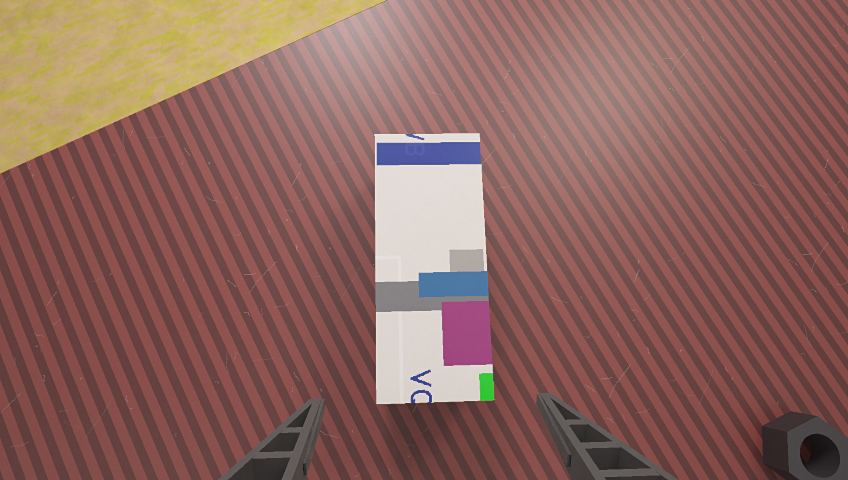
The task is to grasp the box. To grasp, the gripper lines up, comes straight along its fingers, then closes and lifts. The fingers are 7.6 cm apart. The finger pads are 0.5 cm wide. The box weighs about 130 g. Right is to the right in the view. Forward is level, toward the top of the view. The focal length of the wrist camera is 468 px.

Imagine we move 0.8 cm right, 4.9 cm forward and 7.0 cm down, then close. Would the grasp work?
Yes.

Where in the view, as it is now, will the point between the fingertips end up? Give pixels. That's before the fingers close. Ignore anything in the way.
[437, 286]
